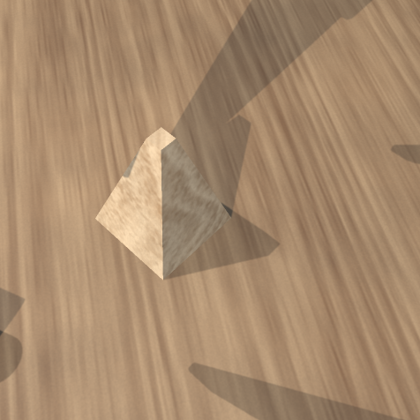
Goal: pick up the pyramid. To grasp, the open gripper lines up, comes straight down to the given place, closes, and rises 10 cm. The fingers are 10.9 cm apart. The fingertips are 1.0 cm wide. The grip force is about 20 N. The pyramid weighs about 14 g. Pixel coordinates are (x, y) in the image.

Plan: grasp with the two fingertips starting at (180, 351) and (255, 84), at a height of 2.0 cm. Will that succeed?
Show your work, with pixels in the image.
Way in: clear.
Between the pads: nothing. They close 0.1 cm to the side of it.
Answer: No
